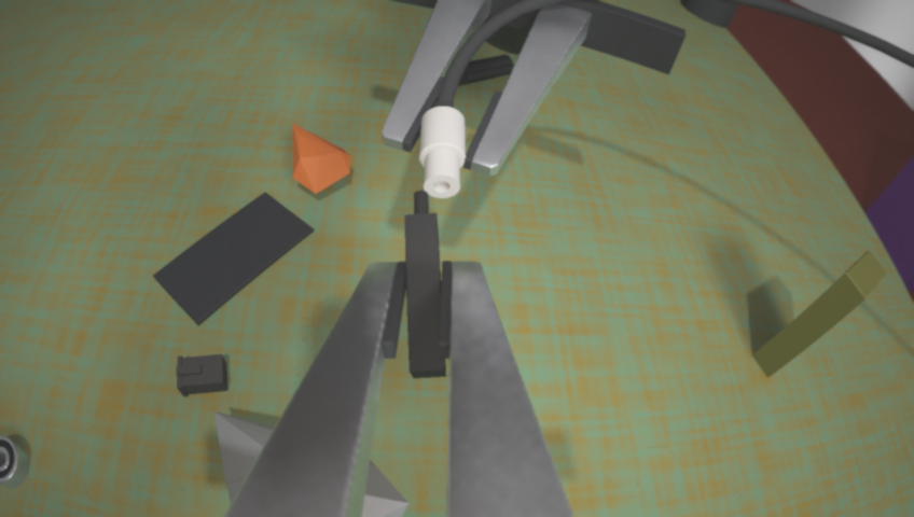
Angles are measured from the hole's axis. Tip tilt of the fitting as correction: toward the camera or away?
As correction, the tip should be tilted 8° away from the camera.
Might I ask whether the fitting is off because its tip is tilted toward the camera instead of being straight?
Yes
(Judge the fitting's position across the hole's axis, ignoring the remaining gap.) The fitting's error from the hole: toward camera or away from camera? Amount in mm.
Away from camera, 1.4 mm.
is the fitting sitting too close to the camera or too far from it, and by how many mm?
too far from the camera, 1.4 mm
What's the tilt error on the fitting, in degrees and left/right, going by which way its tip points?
4° left
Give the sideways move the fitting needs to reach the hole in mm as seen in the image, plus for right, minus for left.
+5.2 mm
